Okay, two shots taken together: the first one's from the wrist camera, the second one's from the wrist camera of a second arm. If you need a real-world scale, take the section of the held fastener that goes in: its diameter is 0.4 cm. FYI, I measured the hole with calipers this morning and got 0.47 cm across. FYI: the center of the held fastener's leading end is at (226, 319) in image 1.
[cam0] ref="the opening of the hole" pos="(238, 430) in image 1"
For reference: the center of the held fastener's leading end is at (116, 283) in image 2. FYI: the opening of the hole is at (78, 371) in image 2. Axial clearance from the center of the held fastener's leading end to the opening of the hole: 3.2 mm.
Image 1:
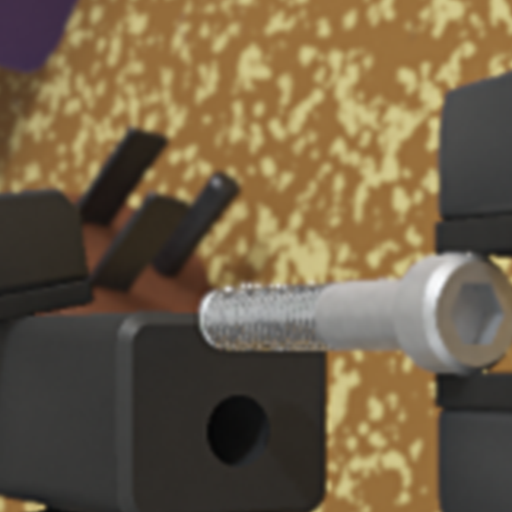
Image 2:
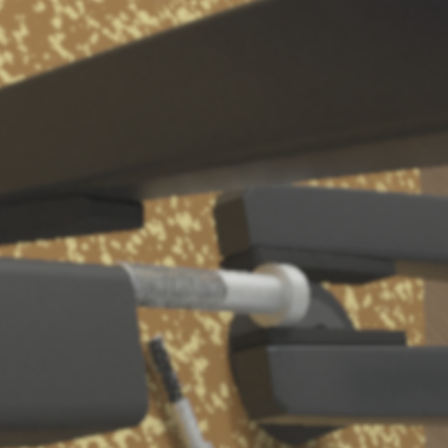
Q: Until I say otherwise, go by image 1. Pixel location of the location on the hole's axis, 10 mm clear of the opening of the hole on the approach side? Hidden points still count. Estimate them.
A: (321, 437)
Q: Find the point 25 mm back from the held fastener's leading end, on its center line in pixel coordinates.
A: (473, 313)
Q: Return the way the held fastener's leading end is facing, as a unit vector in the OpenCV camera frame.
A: [-0.57, 0.00, 0.82]
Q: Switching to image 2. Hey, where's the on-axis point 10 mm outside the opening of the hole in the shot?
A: (156, 371)
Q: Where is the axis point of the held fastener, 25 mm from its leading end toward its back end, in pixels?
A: (284, 296)
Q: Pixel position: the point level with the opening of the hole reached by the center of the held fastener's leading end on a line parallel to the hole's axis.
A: (89, 282)
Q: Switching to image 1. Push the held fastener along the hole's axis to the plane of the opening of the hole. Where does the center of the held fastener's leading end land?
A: (201, 319)
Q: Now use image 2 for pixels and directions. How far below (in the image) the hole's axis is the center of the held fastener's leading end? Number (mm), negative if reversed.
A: -7.7
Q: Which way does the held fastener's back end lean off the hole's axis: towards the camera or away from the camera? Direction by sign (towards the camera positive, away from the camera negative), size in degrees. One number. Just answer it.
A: -1
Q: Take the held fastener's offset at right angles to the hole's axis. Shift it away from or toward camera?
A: Away
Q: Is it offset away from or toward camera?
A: Toward
